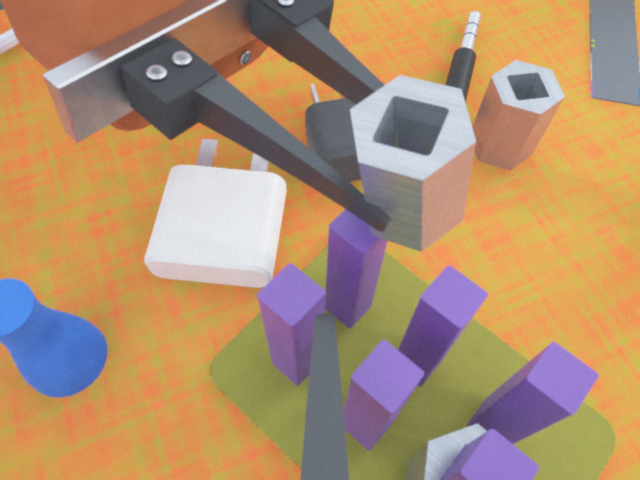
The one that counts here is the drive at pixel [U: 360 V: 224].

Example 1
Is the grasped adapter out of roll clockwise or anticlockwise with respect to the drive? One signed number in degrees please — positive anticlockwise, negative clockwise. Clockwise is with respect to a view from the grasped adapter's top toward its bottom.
17
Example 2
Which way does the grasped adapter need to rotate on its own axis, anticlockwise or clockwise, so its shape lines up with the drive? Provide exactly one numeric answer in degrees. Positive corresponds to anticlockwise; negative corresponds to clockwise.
-17
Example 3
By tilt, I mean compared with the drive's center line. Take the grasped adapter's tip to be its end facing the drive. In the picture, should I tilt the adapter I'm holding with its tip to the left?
Yes
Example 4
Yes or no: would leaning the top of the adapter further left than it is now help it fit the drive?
no
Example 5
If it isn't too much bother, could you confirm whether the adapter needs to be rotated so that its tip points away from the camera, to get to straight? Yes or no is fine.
No
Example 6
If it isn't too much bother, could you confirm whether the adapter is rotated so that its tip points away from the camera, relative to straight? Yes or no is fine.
Yes
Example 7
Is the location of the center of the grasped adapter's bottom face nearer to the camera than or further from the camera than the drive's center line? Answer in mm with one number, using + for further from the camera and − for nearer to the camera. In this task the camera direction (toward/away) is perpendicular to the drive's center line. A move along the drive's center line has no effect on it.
7.9
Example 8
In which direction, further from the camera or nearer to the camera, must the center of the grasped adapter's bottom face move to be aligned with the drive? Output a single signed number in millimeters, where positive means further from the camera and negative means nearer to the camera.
-7.9
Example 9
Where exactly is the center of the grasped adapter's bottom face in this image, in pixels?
(411, 205)
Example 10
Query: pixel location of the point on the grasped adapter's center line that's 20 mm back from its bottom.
(411, 164)
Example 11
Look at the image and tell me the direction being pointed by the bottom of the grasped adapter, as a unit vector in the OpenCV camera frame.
[0.15, 0.43, 0.89]
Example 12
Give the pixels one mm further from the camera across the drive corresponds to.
3.2
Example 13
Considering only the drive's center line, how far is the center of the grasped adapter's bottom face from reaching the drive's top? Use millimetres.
2.6 mm
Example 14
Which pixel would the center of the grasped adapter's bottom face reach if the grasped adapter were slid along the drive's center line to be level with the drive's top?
(410, 210)
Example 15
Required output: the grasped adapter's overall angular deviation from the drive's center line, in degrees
10
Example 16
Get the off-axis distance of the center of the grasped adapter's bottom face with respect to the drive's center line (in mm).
14.7
